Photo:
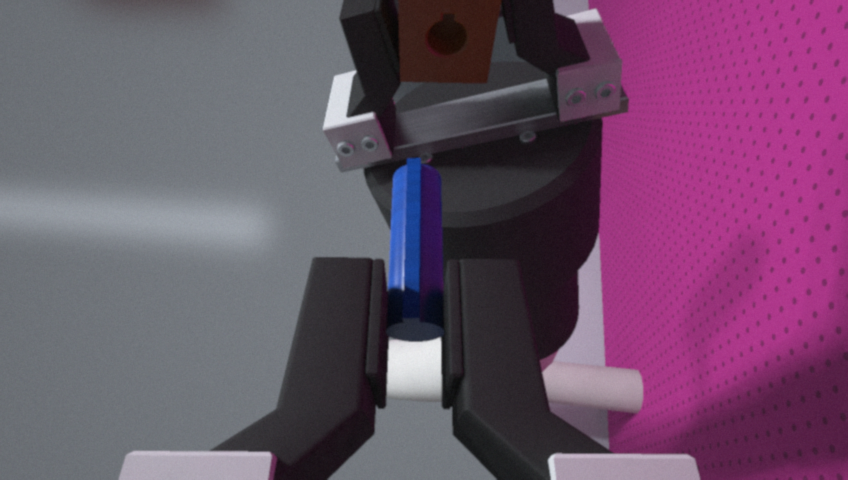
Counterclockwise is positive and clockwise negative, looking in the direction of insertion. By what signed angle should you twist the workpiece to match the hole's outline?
-6.5°
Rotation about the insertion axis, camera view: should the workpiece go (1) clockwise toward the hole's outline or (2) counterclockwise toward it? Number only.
1
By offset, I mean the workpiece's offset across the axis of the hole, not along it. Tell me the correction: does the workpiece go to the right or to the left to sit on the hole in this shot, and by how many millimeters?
To the right, 7 millimeters
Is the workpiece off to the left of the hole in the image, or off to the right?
It's off to the left.
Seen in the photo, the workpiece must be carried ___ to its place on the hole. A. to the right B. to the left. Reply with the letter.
A
